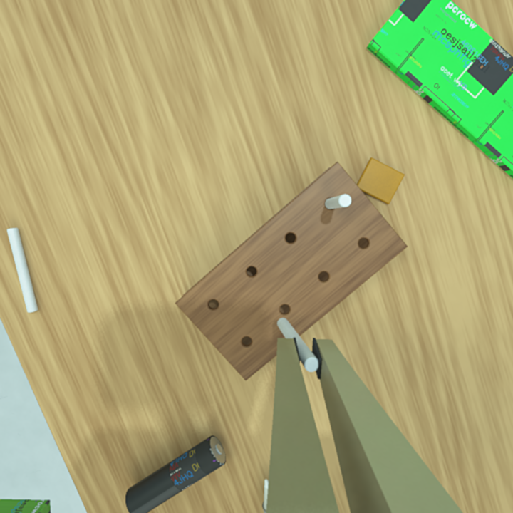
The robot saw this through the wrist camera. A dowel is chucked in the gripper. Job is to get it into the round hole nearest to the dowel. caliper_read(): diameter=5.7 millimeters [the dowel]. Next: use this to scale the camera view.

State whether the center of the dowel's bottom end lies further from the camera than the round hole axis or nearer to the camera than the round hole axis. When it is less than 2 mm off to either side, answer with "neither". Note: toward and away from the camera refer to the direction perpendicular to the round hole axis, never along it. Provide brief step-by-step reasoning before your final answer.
Leading end at x=282, y=323, round hole at x=284, y=309
Gap along the axis ≈ 13.6 mm
Pushed straight in, it lands at x=280, y=315
Its miss has a component of 4.9 px further from the camera
Scale that way ≈ 1.75 px/mm
Offset = 4.9 / 1.75 = 2.8 mm
Answer: further
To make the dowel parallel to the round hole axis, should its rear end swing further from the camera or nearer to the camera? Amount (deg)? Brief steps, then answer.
If it were straight, the dowel would be seen about 18° from end-on
It's seen about 21° from end-on
Its rear end leans 21 - 18 = 3° further from the camera, so its leading end points nearer to the camera
Answer: nearer, 3°
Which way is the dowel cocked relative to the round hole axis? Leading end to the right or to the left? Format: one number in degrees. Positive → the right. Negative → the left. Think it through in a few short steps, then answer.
Leading end at x=282, y=323
50 mm back along its center line: x=310, y=362
If it were straight, that would be at x=291, y=362
The difference has a component of 18.3 px to the right
At about 2.66 px/mm, that's 18.3 / 2.66 = 6.9 mm
Its rear end leans asin(6.9 / 50) = 8° that way, so its leading end points to the left
Answer: -8
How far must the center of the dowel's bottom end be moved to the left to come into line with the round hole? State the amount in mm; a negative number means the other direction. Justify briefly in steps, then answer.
Leading end at x=282, y=323, round hole at x=284, y=309
Gap along the axis ≈ 13.6 mm
Pushed straight in, it lands at x=280, y=315
Its miss has a component of 5.5 px to the left
Scale that way ≈ 1.8 px/mm
Offset = 5.5 / 1.8 = 3.1 mm
Answer: -3.1
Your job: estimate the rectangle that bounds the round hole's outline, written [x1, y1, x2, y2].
[279, 304, 290, 314]
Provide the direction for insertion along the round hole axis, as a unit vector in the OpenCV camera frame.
[0.01, -0.11, 0.99]
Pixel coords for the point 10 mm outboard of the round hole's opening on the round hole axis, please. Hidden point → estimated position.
x=286, y=314
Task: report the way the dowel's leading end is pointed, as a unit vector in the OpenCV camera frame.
[-0.14, -0.11, 0.98]
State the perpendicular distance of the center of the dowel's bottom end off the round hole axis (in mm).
4.1 mm
